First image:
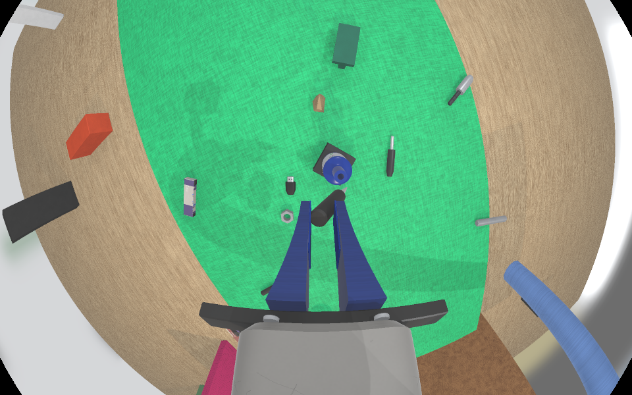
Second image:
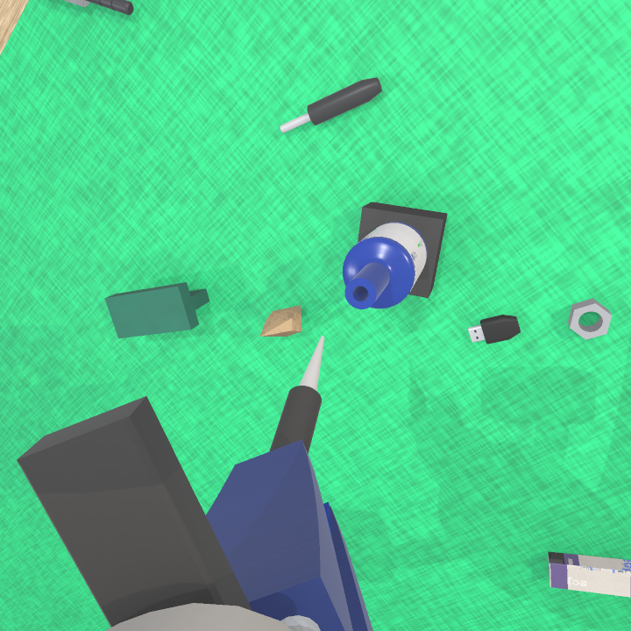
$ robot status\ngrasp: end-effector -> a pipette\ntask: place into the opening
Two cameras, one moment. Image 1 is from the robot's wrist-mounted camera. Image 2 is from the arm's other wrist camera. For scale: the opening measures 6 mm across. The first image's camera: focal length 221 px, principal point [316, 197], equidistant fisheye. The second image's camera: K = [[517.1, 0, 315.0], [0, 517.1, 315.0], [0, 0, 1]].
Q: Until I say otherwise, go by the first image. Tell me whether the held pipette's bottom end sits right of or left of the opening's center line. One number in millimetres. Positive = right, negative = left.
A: -0.4

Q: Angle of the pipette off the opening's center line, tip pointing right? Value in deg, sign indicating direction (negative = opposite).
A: 20

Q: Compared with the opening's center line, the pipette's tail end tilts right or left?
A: left

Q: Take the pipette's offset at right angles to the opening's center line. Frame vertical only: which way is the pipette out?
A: Toward the top

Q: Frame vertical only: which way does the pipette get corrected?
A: Toward the bottom
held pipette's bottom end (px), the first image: [346, 187]
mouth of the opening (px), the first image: [340, 176]
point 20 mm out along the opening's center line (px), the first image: [343, 181]
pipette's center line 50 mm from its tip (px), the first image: [326, 209]
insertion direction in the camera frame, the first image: [0.00, -0.30, 0.95]
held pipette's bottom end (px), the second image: [322, 337]
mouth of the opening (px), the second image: [360, 293]
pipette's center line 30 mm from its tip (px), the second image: [300, 414]
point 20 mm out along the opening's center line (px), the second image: [345, 311]
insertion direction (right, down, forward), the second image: [0.32, -0.32, 0.89]
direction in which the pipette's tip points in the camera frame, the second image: [0.20, -0.61, 0.76]
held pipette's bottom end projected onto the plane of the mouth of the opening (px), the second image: [358, 295]
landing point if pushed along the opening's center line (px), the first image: [340, 175]

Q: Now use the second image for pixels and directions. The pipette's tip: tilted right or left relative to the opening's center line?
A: left

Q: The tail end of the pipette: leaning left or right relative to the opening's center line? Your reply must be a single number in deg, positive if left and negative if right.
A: -6

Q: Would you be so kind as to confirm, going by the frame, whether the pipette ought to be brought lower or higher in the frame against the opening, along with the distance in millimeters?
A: Higher, 0.7 mm
